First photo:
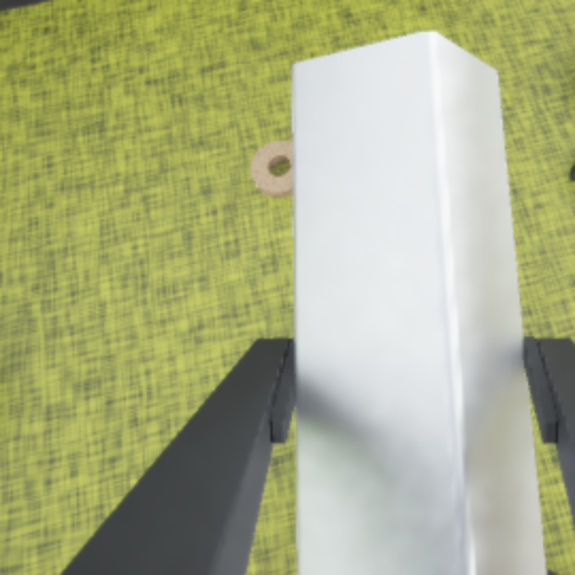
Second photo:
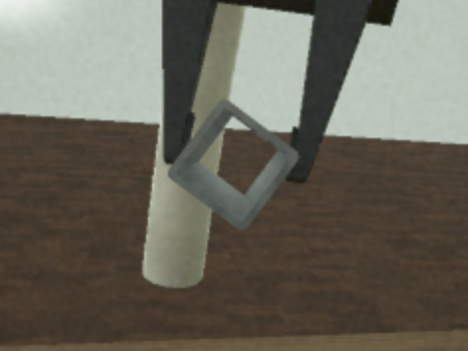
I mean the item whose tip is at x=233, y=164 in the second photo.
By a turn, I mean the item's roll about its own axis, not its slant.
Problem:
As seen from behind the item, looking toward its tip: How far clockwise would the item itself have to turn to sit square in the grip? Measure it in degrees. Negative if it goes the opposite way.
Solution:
28.8

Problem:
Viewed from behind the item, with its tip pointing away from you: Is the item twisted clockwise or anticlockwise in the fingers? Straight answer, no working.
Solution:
anticlockwise

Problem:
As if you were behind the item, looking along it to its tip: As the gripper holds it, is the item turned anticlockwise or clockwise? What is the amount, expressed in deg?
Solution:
anticlockwise, 28.8°

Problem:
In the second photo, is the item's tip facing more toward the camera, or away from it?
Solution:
toward
